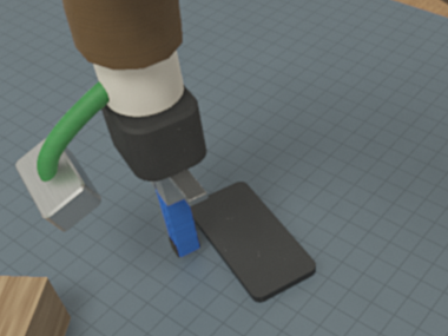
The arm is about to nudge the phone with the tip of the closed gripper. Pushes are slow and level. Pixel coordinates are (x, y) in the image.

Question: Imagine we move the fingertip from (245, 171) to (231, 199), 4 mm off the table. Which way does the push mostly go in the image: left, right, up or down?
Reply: down

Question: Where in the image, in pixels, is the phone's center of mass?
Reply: (249, 237)

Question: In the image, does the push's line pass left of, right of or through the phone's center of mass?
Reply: Left of it

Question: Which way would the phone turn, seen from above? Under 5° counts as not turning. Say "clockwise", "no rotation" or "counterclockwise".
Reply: counterclockwise
